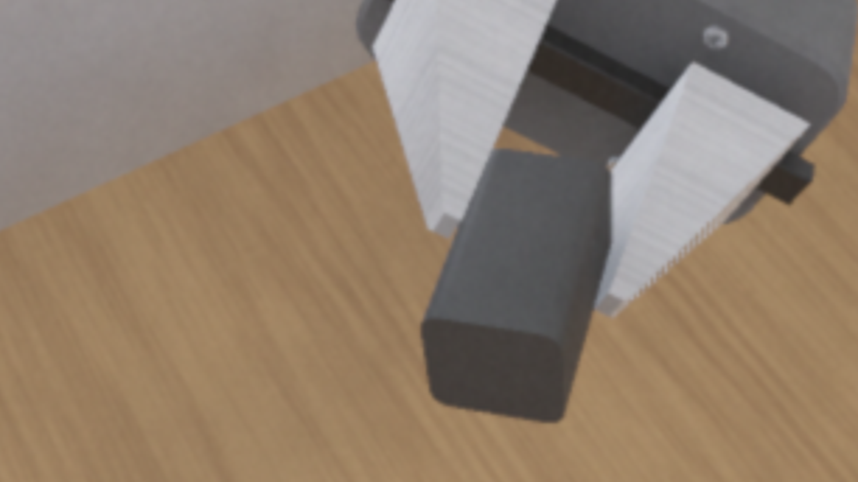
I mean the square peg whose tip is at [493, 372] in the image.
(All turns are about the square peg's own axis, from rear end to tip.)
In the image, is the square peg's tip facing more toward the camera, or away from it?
Toward
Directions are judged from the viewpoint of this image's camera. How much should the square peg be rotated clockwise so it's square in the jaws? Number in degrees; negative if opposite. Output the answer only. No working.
+26.7
